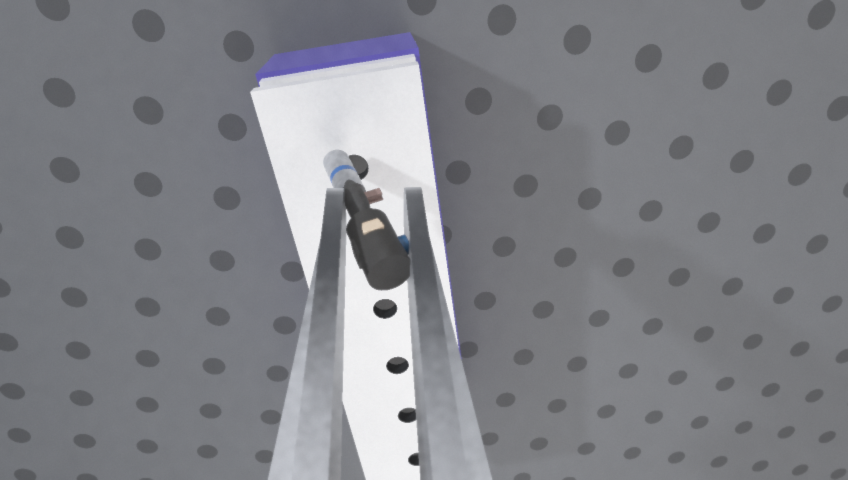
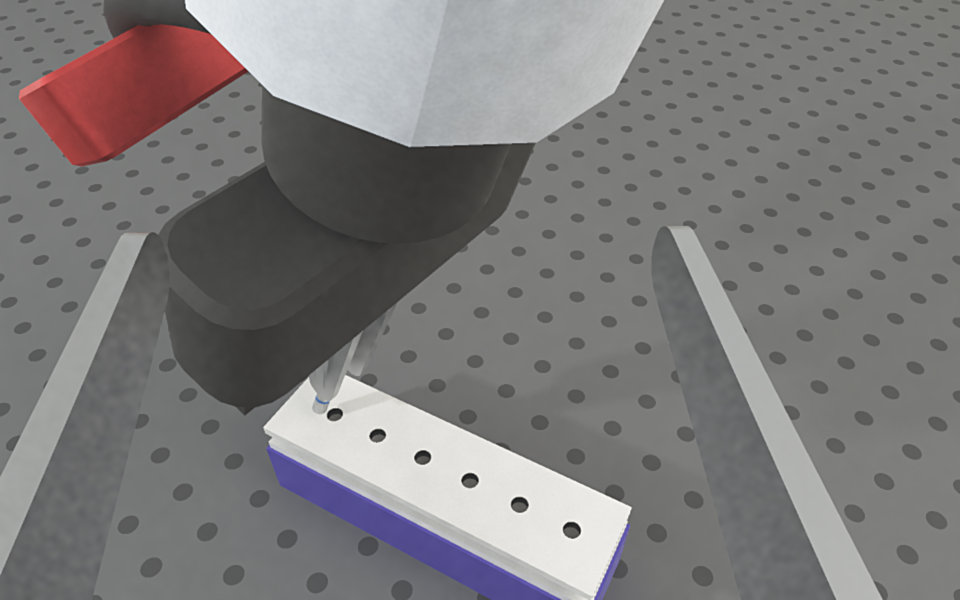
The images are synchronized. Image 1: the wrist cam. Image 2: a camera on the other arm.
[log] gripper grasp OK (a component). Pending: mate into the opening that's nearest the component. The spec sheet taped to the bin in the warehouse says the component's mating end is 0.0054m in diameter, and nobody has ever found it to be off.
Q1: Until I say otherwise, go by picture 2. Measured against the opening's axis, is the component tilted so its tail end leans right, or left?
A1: Right

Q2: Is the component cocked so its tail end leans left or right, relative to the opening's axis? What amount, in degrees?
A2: 21.6° right
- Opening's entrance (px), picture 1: (354, 168)
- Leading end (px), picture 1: (335, 160)
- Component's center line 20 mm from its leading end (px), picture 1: (364, 220)
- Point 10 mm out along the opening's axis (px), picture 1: (353, 186)
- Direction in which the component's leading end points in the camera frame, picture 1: [-0.37, -0.63, 0.68]
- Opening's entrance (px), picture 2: (334, 414)
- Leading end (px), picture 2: (319, 408)
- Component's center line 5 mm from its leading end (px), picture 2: (322, 400)
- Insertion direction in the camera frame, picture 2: [-0.01, 0.70, 0.72]
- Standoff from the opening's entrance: 4.5 mm
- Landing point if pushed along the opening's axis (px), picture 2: (321, 416)
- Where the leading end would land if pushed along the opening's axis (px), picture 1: (336, 153)
